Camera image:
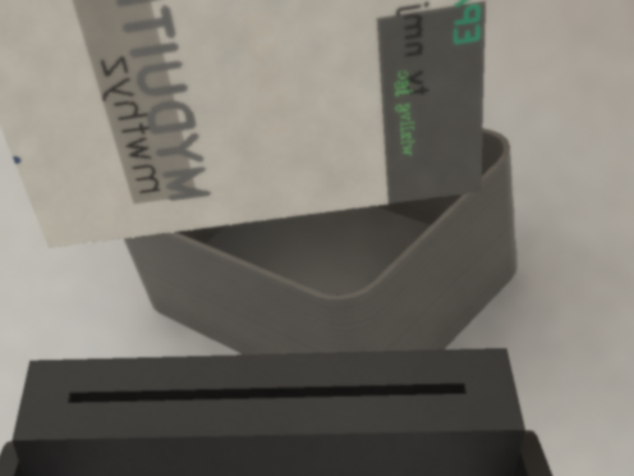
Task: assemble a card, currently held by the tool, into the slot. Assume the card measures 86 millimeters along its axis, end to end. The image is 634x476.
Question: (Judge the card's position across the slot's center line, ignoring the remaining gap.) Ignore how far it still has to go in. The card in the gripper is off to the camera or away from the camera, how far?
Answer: Away from the camera, 5.8 mm.

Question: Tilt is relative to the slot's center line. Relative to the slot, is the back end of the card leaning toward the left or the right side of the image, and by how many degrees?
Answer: Toward the left side, 7 degrees

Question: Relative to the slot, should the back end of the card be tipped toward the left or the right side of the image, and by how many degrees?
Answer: Toward the right side, 7 degrees

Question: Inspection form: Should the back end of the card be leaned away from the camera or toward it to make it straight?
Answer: The back end should be leaned 2° away from the camera.

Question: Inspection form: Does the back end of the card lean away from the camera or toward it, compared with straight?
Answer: The back end leans 2° toward the camera.

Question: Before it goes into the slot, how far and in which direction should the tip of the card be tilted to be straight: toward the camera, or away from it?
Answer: 2° toward the camera
